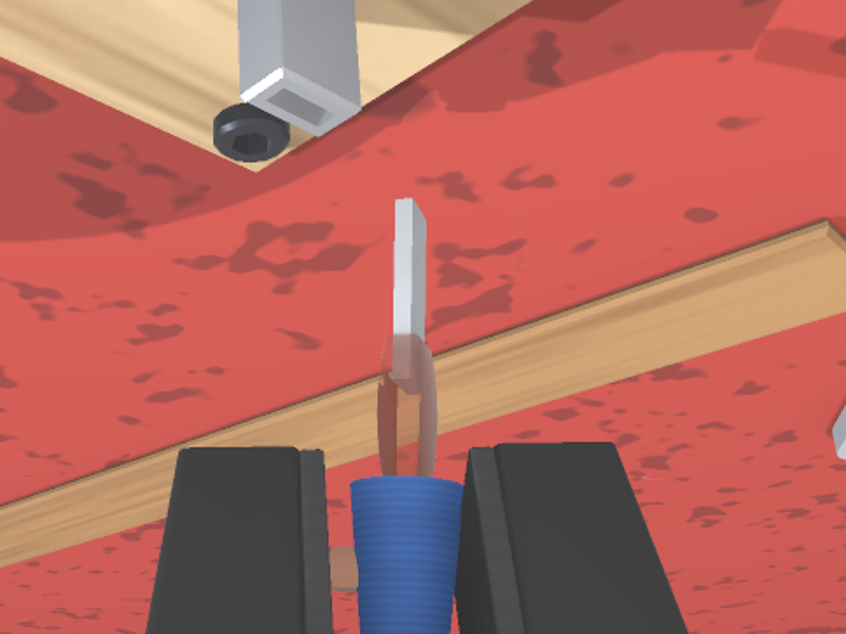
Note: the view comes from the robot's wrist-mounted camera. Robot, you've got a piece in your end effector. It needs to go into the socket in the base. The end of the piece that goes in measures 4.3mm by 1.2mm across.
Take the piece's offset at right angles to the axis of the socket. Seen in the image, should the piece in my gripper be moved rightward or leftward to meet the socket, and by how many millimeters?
Leftward, 7.0 mm
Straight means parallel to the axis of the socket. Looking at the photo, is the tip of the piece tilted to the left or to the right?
To the right.
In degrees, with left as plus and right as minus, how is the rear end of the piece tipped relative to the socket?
+5°
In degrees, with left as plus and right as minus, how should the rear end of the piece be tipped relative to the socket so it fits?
-5°
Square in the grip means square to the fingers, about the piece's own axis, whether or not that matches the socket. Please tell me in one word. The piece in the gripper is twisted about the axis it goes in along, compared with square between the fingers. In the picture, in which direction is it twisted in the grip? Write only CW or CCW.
CCW
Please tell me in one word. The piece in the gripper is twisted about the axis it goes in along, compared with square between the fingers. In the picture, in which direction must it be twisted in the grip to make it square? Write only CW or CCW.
CW
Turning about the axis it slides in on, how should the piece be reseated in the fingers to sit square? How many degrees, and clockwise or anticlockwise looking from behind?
18 degrees clockwise
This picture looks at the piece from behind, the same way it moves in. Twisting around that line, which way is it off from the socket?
Clockwise.
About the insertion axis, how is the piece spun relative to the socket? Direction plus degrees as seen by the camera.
CW 29°
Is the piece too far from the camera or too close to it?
Too far from the camera, by 5.9 mm.
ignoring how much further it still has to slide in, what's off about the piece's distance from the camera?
it's too far
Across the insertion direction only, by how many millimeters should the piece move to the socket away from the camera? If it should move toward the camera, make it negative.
-5.9 mm
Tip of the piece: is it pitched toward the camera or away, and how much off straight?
Toward, 9°
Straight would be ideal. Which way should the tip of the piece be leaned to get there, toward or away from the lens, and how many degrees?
Away from the lens, 9°
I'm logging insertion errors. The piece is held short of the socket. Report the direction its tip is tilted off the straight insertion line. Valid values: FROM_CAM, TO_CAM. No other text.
TO_CAM
